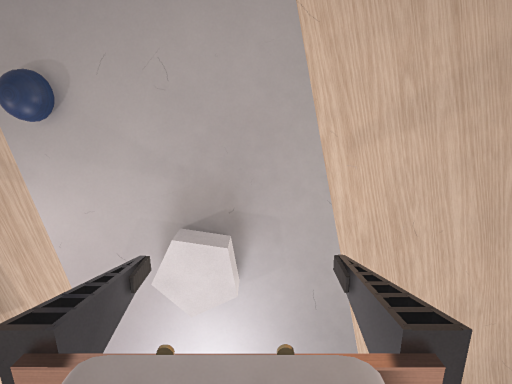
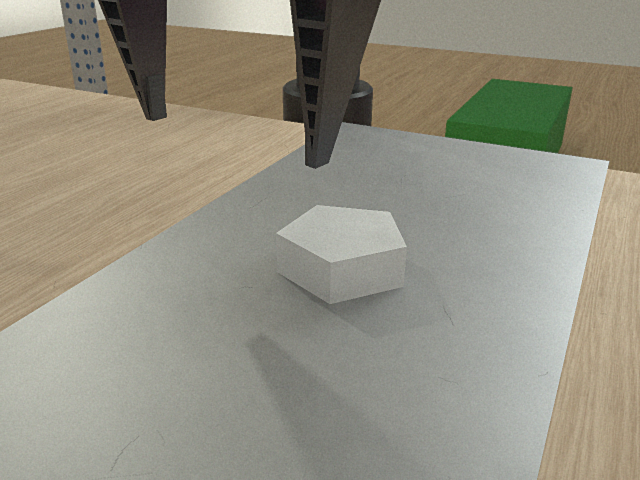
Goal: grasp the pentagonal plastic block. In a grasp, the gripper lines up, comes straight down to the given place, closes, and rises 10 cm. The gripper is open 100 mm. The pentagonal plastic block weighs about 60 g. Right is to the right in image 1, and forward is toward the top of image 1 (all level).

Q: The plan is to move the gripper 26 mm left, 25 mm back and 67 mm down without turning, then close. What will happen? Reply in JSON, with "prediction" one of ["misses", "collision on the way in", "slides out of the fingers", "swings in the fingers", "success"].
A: {"prediction": "success"}

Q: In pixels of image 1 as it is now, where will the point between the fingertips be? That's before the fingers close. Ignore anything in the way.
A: (214, 250)

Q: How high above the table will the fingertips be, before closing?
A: 7 mm

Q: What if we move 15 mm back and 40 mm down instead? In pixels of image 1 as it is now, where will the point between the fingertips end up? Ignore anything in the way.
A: (245, 253)

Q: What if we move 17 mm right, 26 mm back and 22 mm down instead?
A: (270, 282)
